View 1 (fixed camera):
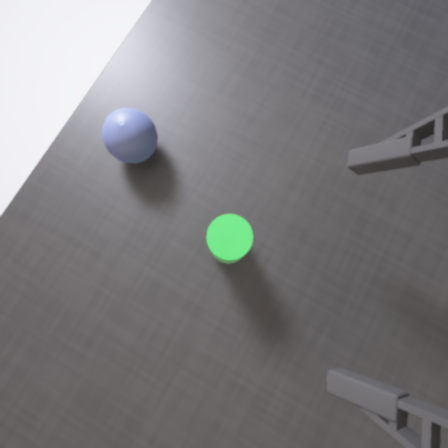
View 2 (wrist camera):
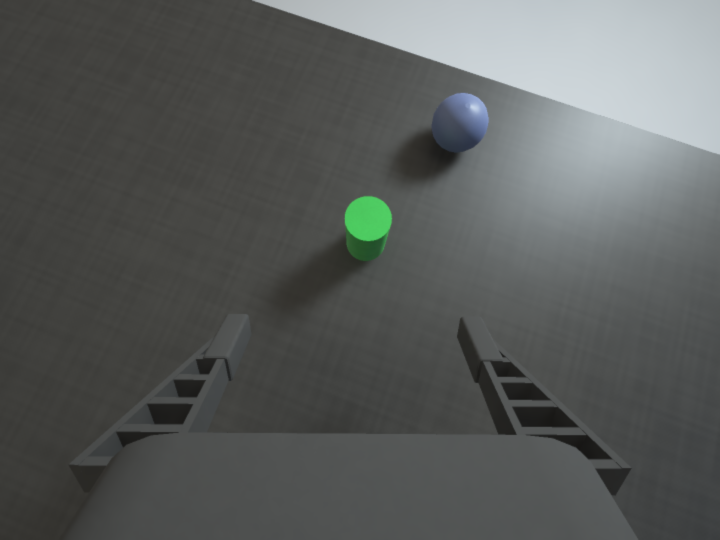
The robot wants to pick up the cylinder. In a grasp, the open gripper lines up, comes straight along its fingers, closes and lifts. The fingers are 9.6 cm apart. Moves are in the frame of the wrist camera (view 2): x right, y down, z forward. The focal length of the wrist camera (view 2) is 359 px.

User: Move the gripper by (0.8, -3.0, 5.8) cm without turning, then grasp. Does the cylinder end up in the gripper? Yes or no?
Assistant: No

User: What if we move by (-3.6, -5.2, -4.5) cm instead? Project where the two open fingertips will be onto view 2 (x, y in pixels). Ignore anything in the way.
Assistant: (101, 189) and (388, 193)

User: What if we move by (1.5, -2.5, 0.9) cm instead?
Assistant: (287, 270) and (483, 272)

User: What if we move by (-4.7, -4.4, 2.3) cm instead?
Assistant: (173, 234) and (356, 236)

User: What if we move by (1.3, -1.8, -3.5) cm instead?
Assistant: (255, 290) and (518, 293)
